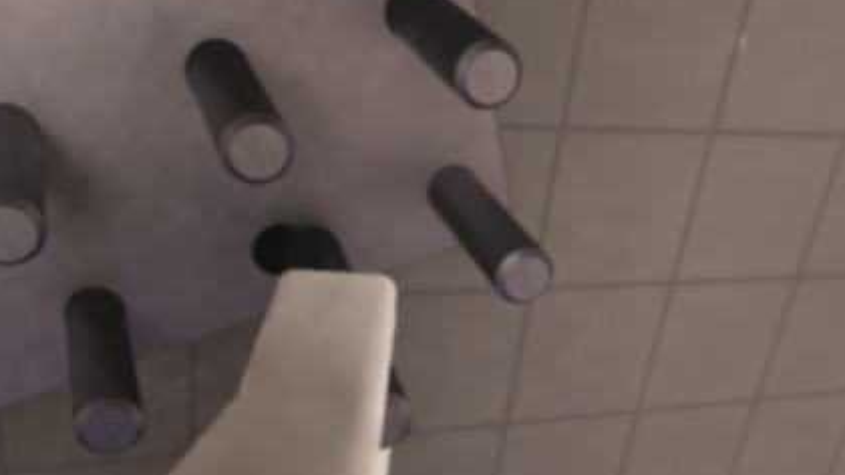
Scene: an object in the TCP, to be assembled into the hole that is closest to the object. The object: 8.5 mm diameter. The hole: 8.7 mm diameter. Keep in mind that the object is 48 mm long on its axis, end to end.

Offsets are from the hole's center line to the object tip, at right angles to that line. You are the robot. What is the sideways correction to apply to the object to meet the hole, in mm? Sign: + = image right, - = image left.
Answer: -4.4 mm
